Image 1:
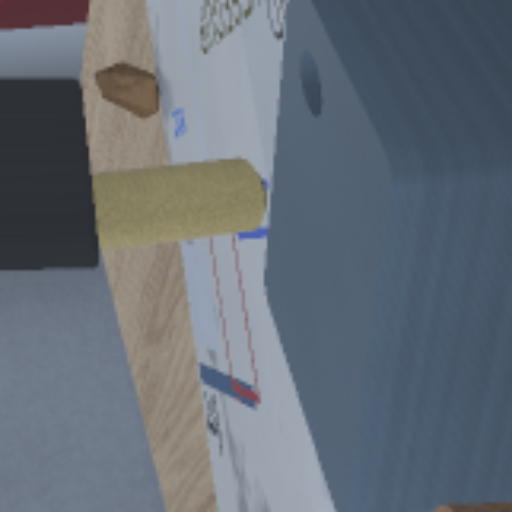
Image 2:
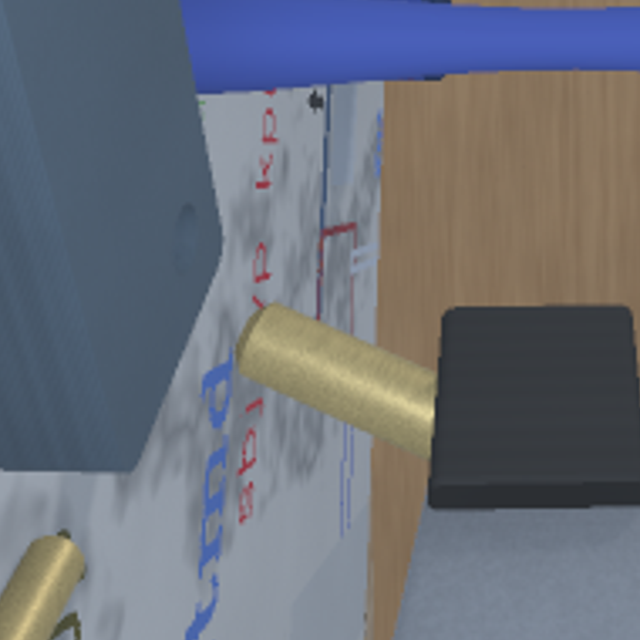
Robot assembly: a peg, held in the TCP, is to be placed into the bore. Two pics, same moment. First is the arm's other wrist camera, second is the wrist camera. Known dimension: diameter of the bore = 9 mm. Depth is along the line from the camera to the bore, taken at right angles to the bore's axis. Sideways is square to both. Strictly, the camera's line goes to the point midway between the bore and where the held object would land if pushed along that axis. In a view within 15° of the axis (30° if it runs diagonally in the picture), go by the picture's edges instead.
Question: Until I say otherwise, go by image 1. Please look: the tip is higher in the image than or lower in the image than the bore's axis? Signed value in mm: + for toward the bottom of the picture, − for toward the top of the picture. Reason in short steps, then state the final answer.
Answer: Tip at (254, 192), bore at (310, 83)
Gap along the axis ≈ 12.9 mm
Pushed straight in, it lands at (352, 184)
Its miss has a component of 104.1 px toward the bottom of the picture
Scale that way ≈ 8.09 px/mm
Offset = 104.1 / 8.09 = 12.9 mm
Final answer: 12.9

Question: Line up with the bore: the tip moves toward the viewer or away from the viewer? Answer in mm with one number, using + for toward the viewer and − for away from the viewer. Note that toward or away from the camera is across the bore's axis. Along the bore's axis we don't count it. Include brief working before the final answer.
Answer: Image 1: tip at (254, 192), bore at (310, 83)
Image 2: tip at (247, 333), bore at (185, 239)
Let g be the gap along the axis, d the offset away from image 1's camera, and s the offset downward in image 1
s ≈ 12.9 mm
In image 1 it looks 9.3 mm out along the axis: 0.96 g + 0.28 d - 0.01 s = 9.3
In image 2 it looks 10.2 mm across the axis (down is positive): -1.0 d - 0.01 s = 10.2
Solving: g = 12.8 mm, d = -10.3 mm
Final answer: -10.3

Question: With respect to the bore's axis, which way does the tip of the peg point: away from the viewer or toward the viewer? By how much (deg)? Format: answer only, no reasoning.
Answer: Away, 21 degrees
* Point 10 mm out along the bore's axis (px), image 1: (241, 89)
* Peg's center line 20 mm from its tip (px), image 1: (117, 209)
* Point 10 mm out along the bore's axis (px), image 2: (261, 240)
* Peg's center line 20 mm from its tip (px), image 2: (404, 403)
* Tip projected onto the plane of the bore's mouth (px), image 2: (138, 331)
